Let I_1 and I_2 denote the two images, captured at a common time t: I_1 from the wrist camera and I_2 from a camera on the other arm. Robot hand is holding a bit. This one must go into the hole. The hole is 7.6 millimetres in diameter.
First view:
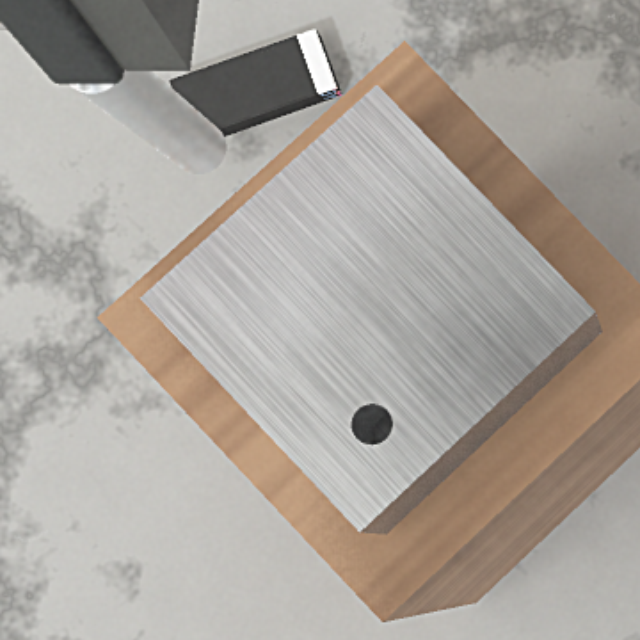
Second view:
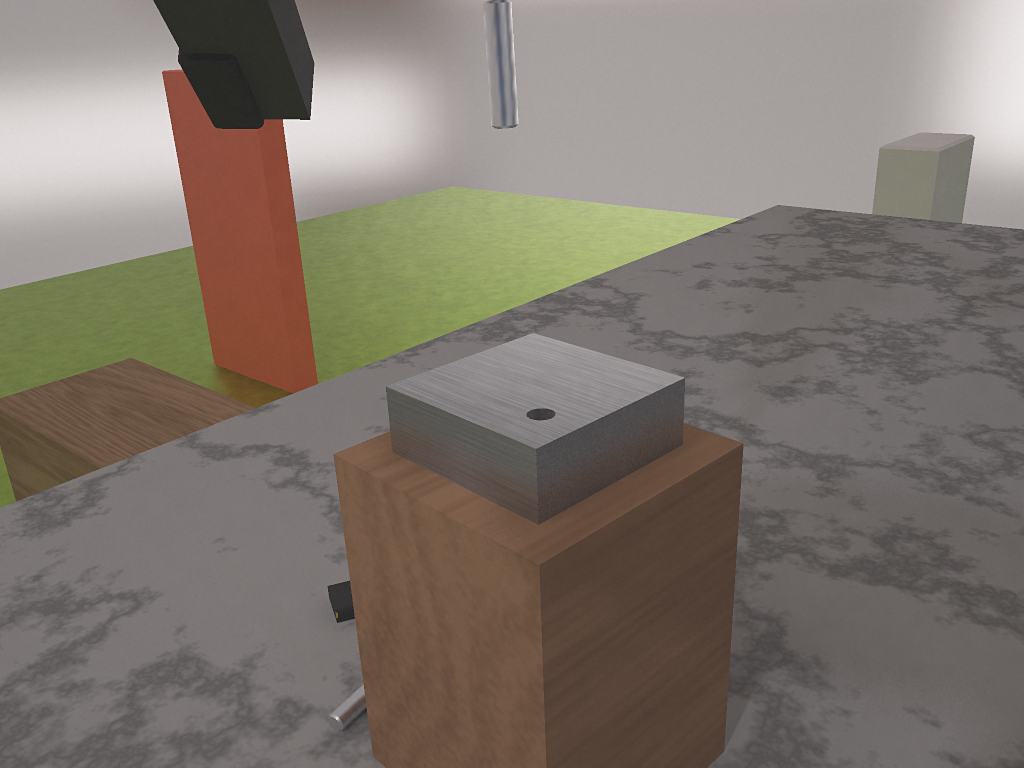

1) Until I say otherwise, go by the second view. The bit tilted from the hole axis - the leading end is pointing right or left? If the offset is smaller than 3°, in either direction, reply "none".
none
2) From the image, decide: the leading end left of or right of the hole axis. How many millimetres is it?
6.4 mm left
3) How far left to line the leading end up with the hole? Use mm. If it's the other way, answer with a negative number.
-6.4
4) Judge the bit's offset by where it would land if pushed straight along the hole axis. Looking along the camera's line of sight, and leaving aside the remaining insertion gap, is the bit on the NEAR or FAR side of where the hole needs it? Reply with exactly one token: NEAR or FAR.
FAR
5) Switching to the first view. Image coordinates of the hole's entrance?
(371, 424)
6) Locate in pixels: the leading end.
(201, 149)
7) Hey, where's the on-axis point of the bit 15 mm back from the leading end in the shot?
(151, 109)
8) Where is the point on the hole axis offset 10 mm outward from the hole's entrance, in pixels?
(358, 418)
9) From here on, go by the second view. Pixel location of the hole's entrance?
(540, 414)
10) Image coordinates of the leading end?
(505, 127)
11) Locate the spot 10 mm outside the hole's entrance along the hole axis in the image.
(539, 378)
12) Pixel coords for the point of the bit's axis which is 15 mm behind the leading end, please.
(501, 65)
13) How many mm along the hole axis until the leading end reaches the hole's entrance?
68.5 mm
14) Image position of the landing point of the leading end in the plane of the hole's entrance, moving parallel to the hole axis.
(515, 373)
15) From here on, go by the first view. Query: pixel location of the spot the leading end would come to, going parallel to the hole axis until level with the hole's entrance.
(340, 269)
